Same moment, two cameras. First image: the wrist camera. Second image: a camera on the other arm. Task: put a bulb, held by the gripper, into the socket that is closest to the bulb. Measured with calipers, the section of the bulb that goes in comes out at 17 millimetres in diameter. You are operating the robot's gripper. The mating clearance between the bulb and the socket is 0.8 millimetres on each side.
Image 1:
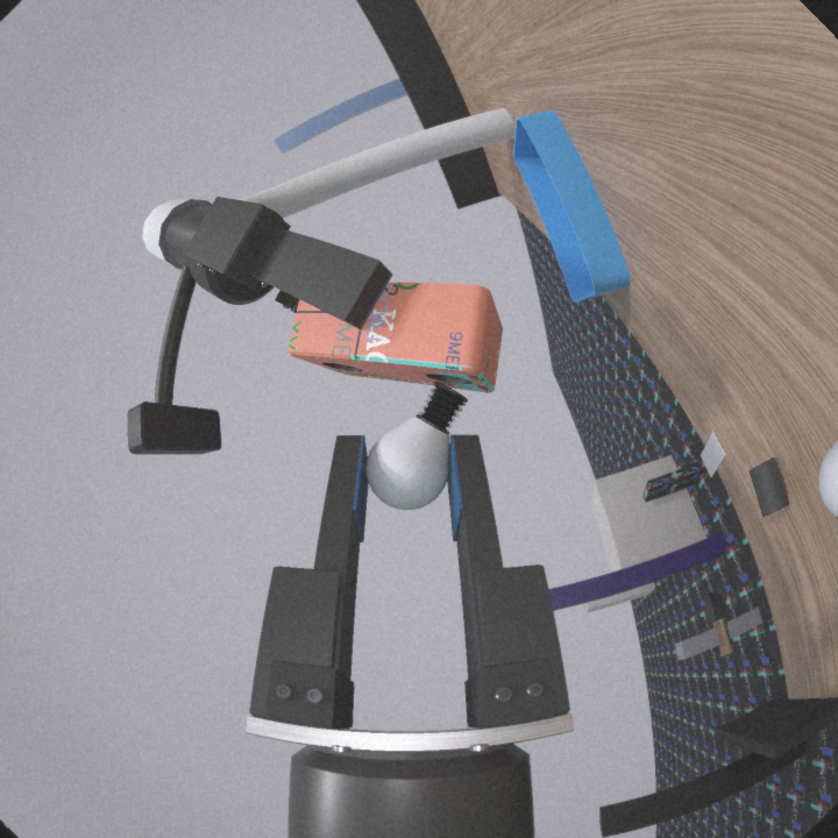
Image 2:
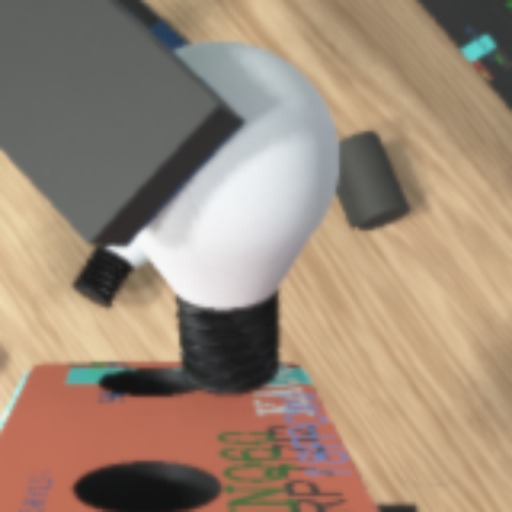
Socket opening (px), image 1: [449, 379]
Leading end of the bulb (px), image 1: [451, 390]
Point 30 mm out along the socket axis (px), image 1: [436, 456]
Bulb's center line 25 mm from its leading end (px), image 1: [422, 442]
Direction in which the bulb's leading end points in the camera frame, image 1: [0.49, -0.87, -0.04]
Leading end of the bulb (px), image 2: [230, 368]
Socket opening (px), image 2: [152, 381]
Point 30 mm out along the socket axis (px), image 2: [151, 205]
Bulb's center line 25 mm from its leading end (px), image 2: [224, 236]
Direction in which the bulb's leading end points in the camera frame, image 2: [0.07, 0.77, 0.63]
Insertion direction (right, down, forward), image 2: [0.00, 0.94, 0.34]
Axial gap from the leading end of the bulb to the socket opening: 3 mm
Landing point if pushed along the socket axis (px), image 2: [230, 384]
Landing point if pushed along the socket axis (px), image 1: [452, 384]
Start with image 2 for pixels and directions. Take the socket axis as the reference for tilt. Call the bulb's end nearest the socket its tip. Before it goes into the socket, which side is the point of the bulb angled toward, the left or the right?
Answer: It's angled toward the right.
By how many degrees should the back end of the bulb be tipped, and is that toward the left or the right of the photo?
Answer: 3.8°, toward the right.
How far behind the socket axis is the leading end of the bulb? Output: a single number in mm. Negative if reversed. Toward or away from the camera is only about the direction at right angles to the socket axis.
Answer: -1
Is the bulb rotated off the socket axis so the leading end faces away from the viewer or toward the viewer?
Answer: Away
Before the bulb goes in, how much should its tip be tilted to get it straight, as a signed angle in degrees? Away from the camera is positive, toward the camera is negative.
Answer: -19.8°
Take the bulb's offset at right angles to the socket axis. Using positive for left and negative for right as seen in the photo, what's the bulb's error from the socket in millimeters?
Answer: -13 mm
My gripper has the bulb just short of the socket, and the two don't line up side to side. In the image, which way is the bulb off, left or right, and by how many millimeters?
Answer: Right, 13 mm
